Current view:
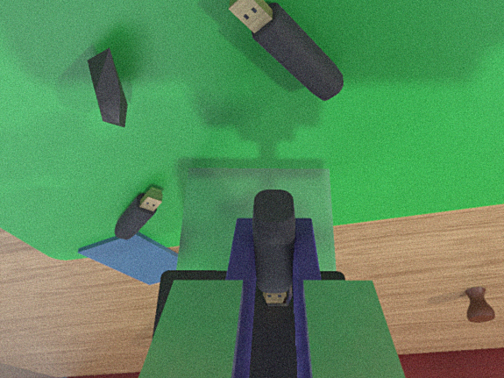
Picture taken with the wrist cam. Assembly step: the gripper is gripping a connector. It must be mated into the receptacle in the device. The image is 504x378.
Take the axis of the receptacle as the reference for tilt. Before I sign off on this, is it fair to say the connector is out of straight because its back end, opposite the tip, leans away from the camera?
Yes
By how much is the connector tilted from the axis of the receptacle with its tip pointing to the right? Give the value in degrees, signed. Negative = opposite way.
1
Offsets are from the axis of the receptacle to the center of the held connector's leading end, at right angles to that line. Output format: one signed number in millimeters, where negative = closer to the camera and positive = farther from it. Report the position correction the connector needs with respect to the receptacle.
1.1
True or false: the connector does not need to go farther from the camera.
False
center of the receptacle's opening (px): (278, 293)
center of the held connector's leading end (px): (274, 294)
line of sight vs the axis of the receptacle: 21 degrees
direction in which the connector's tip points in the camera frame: [0.00, 0.60, 0.80]
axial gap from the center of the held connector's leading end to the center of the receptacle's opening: 1.9 mm
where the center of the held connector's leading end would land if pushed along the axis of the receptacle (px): (274, 296)
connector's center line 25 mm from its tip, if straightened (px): (275, 265)
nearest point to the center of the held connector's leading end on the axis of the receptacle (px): (278, 291)
